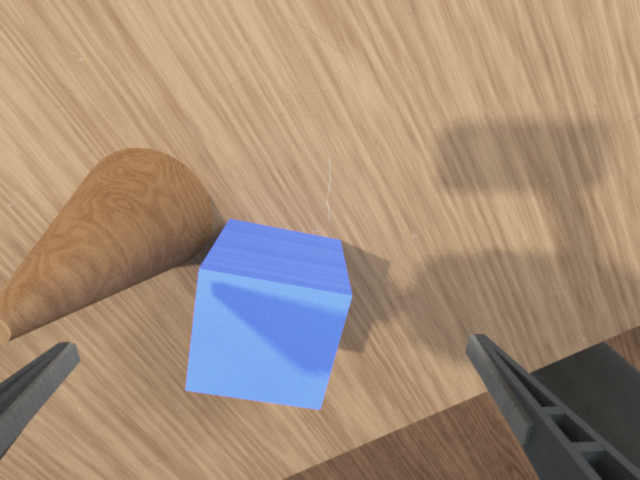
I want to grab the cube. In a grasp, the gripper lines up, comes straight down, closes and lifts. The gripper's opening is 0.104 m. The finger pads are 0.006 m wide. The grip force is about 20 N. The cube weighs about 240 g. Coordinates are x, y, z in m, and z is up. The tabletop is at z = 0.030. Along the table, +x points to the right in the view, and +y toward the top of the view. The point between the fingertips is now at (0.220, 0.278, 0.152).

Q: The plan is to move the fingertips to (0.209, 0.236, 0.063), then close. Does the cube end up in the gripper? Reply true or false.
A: true
